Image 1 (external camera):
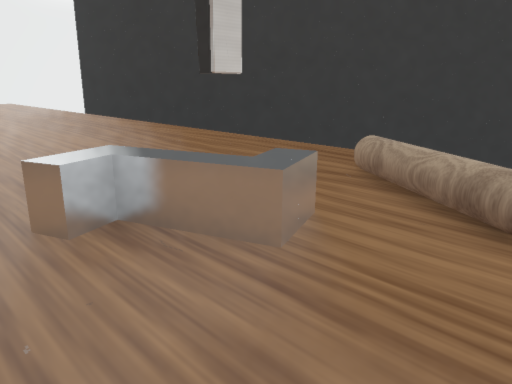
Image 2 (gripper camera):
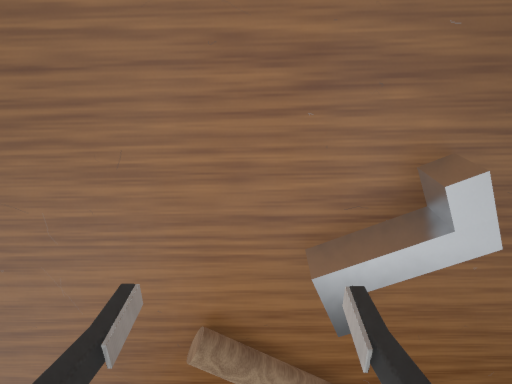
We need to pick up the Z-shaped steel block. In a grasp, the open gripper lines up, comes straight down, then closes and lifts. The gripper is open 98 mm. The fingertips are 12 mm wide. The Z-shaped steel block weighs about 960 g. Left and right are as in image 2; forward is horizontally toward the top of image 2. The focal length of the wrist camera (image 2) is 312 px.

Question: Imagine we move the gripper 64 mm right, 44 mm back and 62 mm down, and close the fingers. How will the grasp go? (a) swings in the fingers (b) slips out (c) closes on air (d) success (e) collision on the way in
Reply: a

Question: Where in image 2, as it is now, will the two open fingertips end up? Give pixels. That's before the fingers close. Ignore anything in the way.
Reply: (269, 283) and (406, 285)

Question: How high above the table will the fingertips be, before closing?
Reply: 7 mm

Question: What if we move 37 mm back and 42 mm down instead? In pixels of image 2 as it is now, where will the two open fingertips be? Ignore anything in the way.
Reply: (172, 293) and (321, 294)

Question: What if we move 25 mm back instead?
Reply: (148, 331) and (338, 333)

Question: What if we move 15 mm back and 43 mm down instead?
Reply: (169, 265) and (324, 266)

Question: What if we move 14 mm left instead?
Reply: (113, 293) and (314, 295)

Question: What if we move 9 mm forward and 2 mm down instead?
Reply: (140, 276) and (344, 278)

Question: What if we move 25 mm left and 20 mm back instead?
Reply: (100, 323) and (290, 326)

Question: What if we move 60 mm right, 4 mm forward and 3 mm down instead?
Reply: (264, 283) and (468, 286)
